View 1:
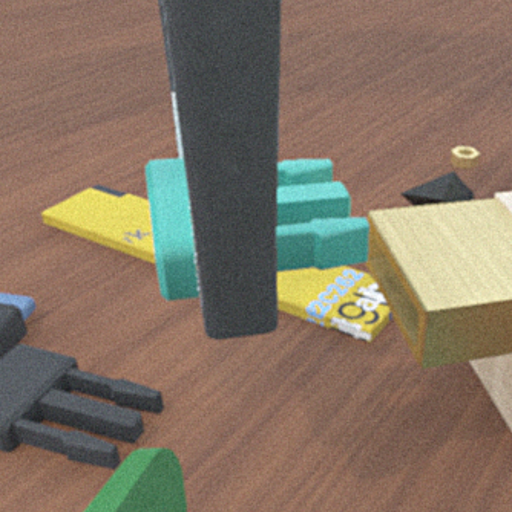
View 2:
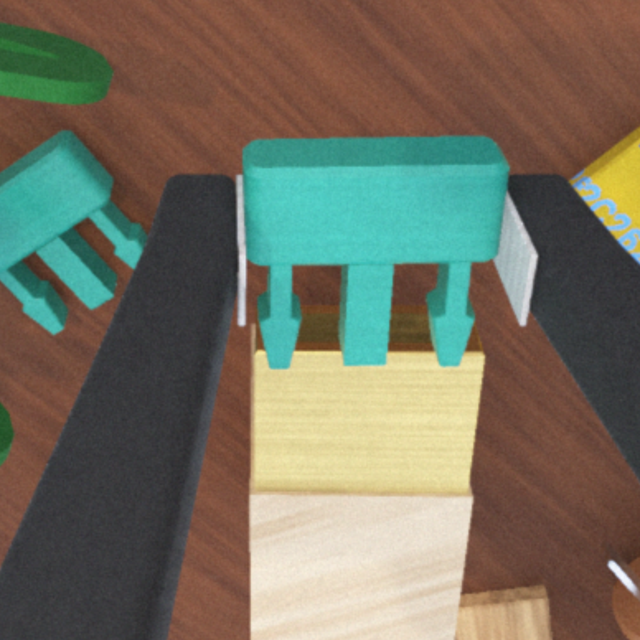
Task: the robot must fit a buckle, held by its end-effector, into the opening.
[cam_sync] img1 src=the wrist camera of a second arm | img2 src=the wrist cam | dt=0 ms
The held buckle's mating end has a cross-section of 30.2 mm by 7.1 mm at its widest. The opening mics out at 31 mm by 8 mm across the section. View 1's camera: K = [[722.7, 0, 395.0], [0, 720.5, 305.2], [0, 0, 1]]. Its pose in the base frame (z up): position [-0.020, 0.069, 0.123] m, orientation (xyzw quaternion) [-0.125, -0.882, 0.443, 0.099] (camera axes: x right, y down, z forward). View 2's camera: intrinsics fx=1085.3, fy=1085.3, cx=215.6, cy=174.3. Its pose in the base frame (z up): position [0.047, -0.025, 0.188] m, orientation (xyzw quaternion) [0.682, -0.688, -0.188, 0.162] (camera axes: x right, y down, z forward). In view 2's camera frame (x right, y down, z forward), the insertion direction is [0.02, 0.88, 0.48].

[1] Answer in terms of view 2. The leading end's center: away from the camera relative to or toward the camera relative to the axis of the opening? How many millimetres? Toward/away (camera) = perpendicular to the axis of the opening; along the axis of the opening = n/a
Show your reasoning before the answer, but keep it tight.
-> View 2: leading end at (361, 352), opening at (365, 327)
View 1: leading end at (346, 207), opening at (391, 285)
Let g be the gap along the axis, d the offset away from view 2's camera, and s the offset to the right in view 2
s ≈ -0.4 mm
In view 2 it looks -3.6 mm out along the axis: 0.8 g + 0.59 d = -3.6
In view 1 it looks -14.7 mm across the axis (down is positive): 0.73 d - 0.68 s = -14.7
Solving: g = 10.6 mm, d = -20.5 mm
Answer: toward, 20.5 mm
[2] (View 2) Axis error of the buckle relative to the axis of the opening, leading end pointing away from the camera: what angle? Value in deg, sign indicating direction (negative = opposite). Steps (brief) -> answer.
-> Leading end at (361, 352)
30 mm back along its center line: (372, 170)
If it were straight, that would be at (372, 170)
The difference has a component of 0.0 px toward the camera
At about 3.6 px/mm, that's 0.0 / 3.6 = 0.0 mm
Its tail end leans asin(0.0 / 30) = 0° that way
Answer: 0
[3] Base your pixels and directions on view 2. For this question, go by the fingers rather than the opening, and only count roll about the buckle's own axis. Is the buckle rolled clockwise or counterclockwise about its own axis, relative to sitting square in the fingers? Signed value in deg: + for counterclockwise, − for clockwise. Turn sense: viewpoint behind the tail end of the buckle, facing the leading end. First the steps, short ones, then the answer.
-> Across its leading end, its midline runs from (267, 354) to (455, 351)
Square in the fingers, that would run from (267, 354) to (455, 351)
So it's rolled about 0°
Answer: 0
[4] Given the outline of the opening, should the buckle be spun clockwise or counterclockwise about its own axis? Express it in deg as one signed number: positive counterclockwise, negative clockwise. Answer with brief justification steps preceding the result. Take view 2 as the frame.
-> Across its leading end, its midline runs from (267, 354) to (455, 351)
Matched to the opening, that would run from (267, 352) to (456, 353)
So it's rolled about 2° counterclockwise
Answer: -2
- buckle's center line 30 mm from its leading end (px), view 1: (170, 224)
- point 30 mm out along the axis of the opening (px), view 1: (240, 304)
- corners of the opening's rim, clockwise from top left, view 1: (370, 229), (419, 314), (415, 348), (369, 260)
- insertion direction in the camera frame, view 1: [0.95, -0.13, 0.29]
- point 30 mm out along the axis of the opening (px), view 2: (375, 168)
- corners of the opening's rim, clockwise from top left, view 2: (272, 312), (456, 314), (464, 343), (272, 341)
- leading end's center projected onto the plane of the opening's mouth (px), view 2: (358, 409)
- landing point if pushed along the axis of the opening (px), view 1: (403, 201)
